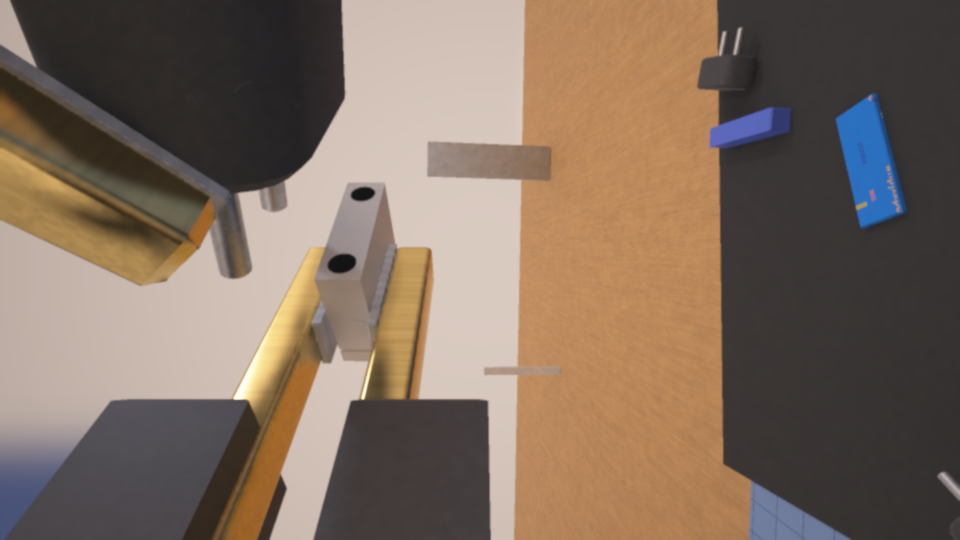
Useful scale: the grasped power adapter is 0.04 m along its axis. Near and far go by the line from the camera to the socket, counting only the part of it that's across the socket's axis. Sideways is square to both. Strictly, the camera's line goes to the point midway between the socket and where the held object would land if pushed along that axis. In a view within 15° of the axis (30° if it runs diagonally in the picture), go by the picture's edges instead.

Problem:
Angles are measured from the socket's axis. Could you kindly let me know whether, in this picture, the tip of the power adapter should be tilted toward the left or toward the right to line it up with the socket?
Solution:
The tip should be tilted toward the right.

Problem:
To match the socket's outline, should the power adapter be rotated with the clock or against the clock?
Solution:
with

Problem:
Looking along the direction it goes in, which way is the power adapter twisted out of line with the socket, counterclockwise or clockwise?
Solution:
It's twisted 3° counterclockwise out of line.

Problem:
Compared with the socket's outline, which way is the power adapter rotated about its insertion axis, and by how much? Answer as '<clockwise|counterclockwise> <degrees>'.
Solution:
counterclockwise 3

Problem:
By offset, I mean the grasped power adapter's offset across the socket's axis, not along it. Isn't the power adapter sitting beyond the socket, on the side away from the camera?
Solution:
No

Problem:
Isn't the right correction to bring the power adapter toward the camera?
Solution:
No

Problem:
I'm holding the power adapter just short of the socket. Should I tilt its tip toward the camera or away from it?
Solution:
Away from the camera.

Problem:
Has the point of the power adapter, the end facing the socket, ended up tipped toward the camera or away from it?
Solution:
Toward the camera

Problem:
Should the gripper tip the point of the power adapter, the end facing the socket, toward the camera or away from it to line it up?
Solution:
Away from it

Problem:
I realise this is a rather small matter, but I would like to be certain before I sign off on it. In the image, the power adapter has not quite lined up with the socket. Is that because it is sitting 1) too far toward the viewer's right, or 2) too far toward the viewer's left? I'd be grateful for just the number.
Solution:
2

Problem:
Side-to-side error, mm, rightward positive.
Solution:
-15 mm

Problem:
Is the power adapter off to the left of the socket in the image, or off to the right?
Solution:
It's off to the left.
